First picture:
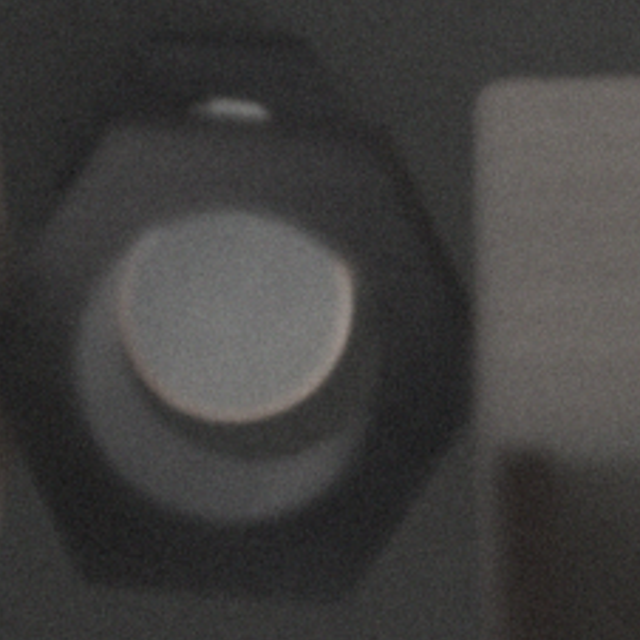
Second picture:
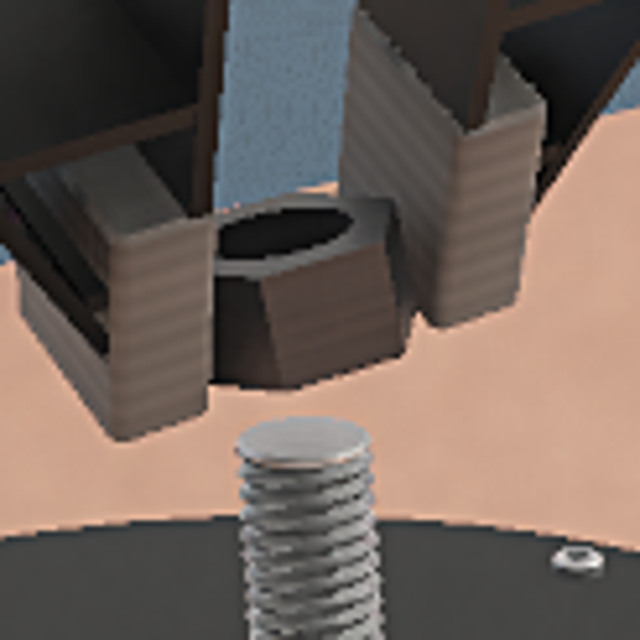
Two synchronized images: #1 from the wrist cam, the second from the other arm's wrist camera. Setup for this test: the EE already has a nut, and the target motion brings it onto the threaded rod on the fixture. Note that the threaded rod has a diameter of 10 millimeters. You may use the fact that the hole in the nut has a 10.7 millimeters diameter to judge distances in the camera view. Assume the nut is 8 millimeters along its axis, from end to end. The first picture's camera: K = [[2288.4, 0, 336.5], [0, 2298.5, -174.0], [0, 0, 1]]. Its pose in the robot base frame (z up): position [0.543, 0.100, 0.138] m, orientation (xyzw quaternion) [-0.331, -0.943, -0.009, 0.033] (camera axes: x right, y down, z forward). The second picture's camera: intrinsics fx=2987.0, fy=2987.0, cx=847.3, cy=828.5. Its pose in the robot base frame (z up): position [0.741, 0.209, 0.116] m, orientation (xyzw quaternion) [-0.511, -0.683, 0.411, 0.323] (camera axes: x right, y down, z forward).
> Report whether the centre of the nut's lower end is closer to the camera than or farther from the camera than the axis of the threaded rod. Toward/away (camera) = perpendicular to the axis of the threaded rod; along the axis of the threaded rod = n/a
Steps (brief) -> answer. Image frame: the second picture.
Leading end at [301, 347], threaded rod at [303, 436]
Gap along the axis ≈ 6.4 mm
Pushed straight on, it lands at [307, 432]
Its miss has a component of 3.8 px farther from the camera
Scale that way ≈ 4.64 px/mm
Offset = 3.8 / 4.64 = 0.8 mm
Answer: Farther
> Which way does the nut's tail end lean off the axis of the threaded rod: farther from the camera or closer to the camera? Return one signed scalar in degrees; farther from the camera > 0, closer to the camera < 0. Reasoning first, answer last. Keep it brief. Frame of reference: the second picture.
If it were straight, the nut would be seen about 72° from end-on
It's seen about 71° from end-on
Its tail end leans 72 - 71 = 1° closer to the camera, so its leading end points farther from the camera
Answer: -1
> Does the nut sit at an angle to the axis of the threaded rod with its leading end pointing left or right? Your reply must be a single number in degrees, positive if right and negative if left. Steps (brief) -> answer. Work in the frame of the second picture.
Leading end at [301, 347]
10 mm back along its center line: [272, 212]
If it were straight, that would be at [292, 209]
The difference has a component of 20.7 px left
At about 14.55 px/mm, that's 20.7 / 14.55 = 1.4 mm
Its tail end leans asin(1.4 / 10) = 8° that way, so its leading end points right
Answer: +8
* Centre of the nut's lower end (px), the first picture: [254, 322]
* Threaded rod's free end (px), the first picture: [235, 305]
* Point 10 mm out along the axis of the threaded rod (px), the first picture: [241, 359]
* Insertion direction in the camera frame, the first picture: [-0.07, 0.01, 1.00]
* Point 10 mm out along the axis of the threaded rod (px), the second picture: [295, 302]
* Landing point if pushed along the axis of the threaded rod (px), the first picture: [249, 289]
